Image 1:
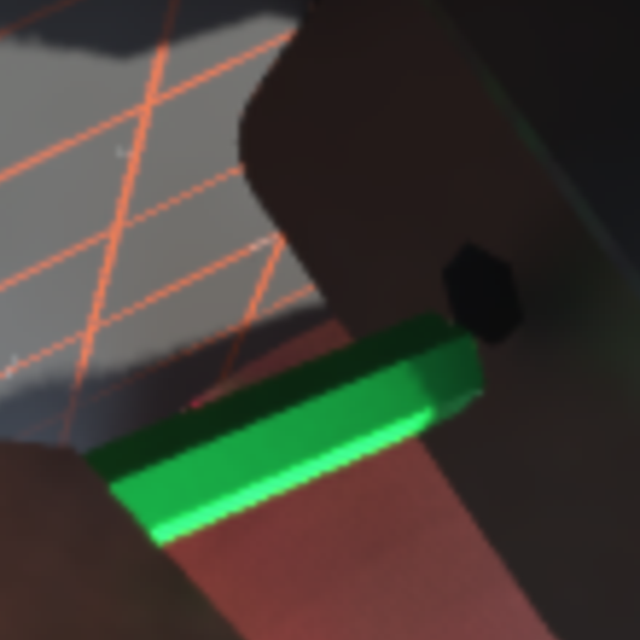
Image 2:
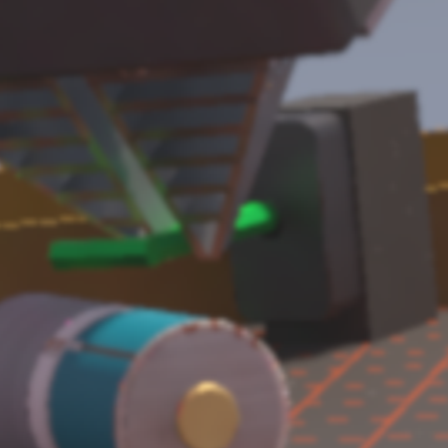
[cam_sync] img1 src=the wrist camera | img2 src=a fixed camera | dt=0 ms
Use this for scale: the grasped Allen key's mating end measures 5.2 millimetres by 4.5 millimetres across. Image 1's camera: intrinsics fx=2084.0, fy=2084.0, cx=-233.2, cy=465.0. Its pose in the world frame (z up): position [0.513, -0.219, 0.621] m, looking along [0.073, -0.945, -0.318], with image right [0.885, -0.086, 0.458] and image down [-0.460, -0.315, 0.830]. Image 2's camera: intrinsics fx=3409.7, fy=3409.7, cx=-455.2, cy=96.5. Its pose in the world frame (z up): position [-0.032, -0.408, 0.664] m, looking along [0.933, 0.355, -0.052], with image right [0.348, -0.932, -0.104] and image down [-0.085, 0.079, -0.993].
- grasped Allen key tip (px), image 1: (450, 359)
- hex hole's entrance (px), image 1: (481, 294)
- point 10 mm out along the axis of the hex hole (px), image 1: (323, 359)
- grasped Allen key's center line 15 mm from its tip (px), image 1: (204, 463)
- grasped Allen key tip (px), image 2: (266, 216)
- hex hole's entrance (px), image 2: (269, 226)
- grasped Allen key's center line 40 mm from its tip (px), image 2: (149, 249)
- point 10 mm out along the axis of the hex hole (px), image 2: (242, 234)
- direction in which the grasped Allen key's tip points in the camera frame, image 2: [0.63, -0.11, 0.77]
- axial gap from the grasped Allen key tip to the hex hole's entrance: 3.0 mm
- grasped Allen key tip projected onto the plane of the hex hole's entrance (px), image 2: (274, 213)
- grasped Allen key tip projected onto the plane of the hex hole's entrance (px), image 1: (495, 340)
